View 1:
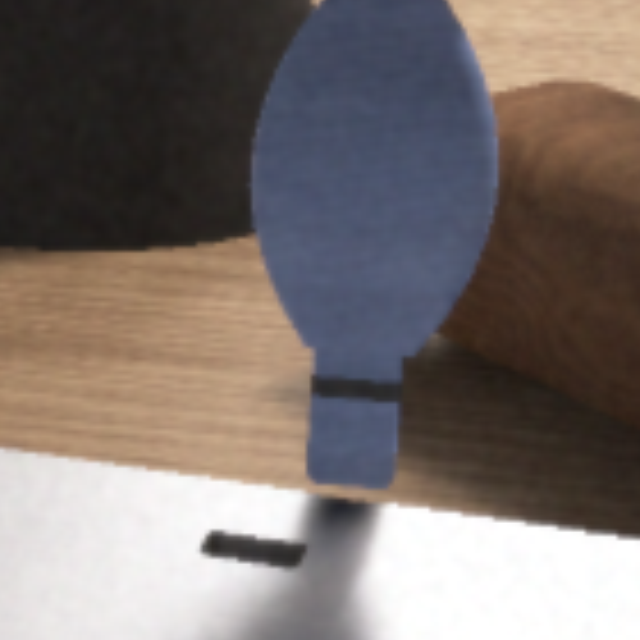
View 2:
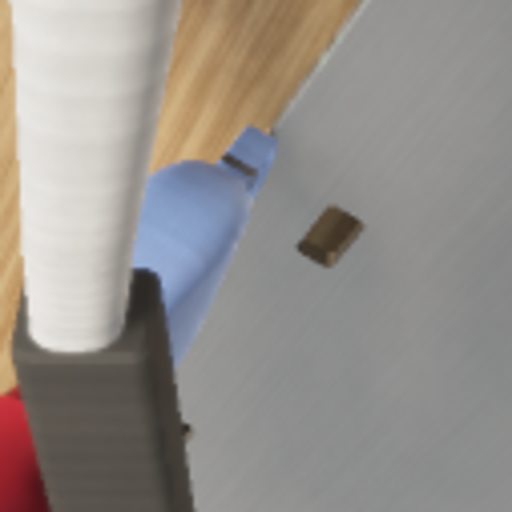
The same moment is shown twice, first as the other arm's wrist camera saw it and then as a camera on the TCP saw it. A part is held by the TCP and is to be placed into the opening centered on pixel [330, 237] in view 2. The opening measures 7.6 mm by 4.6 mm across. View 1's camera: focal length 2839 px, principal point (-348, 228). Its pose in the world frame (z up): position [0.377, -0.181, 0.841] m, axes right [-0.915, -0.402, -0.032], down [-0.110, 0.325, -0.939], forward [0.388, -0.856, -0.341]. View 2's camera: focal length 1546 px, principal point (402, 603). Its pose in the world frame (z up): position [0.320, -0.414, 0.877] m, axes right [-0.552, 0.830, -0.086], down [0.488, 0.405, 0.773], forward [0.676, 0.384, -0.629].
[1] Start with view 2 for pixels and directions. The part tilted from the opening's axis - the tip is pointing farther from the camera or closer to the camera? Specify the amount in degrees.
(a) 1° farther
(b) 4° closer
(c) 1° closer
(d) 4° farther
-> d

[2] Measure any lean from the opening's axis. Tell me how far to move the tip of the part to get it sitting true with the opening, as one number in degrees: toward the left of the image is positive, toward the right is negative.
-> 13°

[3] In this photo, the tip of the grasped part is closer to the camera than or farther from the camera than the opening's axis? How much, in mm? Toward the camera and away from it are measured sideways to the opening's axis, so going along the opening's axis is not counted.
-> Closer, 8.6 mm

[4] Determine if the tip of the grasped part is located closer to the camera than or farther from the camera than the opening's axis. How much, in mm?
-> Closer, 8.6 mm
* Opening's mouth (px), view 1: (252, 549)
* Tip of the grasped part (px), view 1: (348, 482)
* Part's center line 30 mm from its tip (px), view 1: (378, 97)
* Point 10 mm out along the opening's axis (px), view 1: (257, 427)
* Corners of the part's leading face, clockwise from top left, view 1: (311, 475), (386, 482), (386, 490), (310, 483)
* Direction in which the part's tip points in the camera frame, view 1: [-0.05, 0.99, 0.12]
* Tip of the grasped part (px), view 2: (256, 155)
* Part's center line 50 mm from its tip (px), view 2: (24, 449)
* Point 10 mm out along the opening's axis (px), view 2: (318, 298)
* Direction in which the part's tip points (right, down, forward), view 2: [0.30, -0.66, 0.69]
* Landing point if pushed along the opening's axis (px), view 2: (257, 149)
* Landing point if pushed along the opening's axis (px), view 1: (347, 496)

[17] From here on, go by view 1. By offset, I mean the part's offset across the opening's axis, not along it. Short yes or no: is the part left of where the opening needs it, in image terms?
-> No

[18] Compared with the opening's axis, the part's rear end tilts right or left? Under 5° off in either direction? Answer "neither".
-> neither
